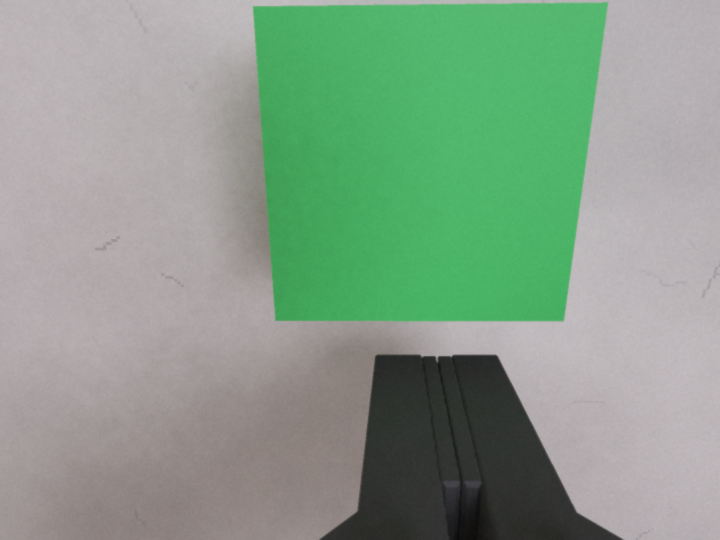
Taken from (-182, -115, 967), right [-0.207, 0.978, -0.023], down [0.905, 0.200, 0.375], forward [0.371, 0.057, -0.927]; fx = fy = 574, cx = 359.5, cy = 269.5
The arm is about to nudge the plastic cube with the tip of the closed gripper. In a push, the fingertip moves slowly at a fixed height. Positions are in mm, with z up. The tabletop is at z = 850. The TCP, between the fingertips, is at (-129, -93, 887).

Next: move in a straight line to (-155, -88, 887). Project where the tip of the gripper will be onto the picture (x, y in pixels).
(514, 267)

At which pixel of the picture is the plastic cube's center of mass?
(413, 150)

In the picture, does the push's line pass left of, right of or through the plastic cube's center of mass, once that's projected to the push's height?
Right of it

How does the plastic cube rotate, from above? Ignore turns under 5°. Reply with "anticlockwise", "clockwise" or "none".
anticlockwise

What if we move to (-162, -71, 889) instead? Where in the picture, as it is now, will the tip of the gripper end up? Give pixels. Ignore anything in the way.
(644, 247)

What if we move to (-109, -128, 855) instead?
(251, 362)

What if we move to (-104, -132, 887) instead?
(188, 474)

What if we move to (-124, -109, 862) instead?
(344, 339)
